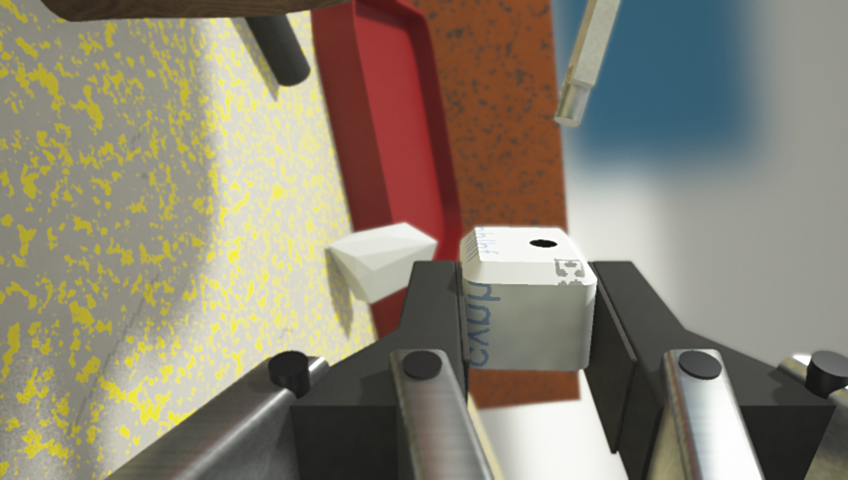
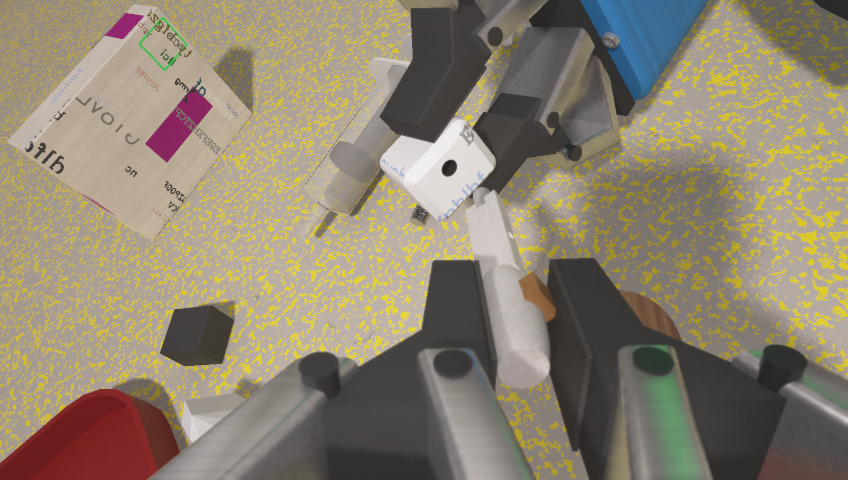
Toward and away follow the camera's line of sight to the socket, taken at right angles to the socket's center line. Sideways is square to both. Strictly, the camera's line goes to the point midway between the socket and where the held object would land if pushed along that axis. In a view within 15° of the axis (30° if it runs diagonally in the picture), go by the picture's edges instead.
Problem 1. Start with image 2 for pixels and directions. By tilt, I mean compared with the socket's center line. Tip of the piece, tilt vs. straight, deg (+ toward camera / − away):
-22°

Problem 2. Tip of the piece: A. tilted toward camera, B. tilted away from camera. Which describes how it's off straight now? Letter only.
B

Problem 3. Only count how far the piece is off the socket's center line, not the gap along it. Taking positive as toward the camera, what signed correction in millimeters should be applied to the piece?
-2.7 mm

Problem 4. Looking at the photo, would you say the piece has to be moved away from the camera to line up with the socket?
Yes

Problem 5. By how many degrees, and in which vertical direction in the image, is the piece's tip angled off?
17° up

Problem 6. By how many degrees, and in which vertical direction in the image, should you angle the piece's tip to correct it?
17° down

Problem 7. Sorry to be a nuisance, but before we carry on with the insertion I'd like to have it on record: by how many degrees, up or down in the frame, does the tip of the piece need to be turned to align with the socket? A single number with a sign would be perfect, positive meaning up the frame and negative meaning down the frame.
-17°
